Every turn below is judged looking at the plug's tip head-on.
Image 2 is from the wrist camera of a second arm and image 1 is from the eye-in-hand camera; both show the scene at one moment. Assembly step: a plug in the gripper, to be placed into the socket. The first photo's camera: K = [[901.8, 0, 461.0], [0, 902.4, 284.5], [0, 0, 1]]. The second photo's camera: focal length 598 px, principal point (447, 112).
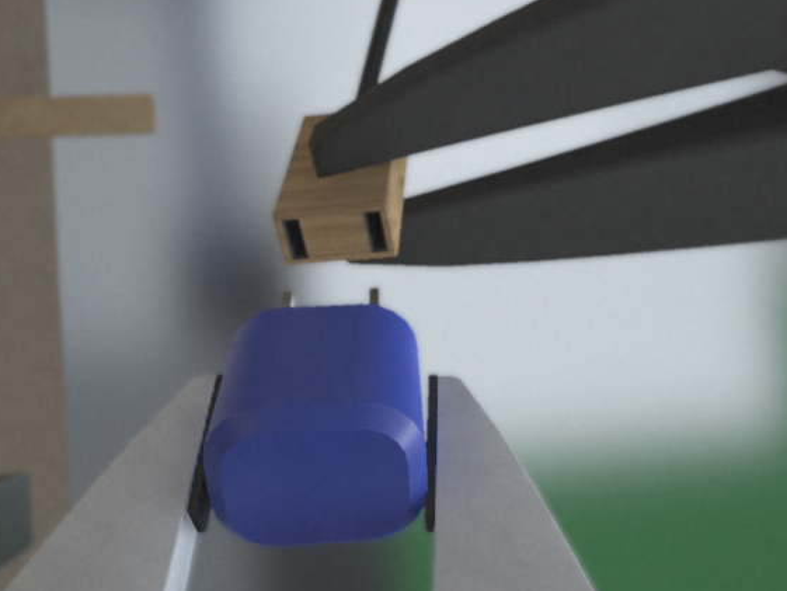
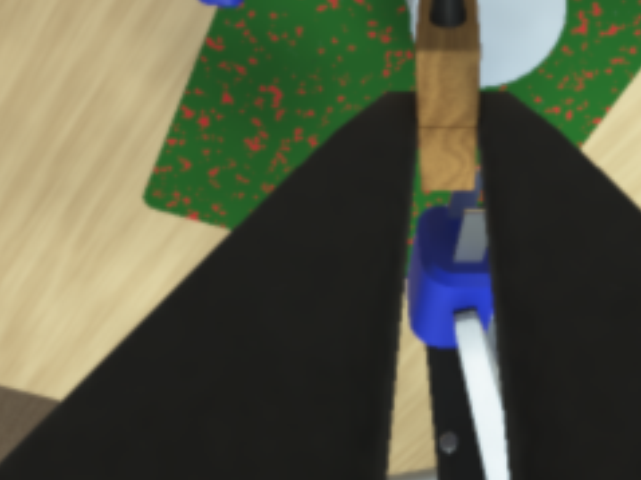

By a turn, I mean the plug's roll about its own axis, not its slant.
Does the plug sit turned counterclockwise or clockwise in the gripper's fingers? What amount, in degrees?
Clockwise, 1 deg
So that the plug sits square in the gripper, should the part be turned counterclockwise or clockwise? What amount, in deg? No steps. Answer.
Counterclockwise, 1 deg
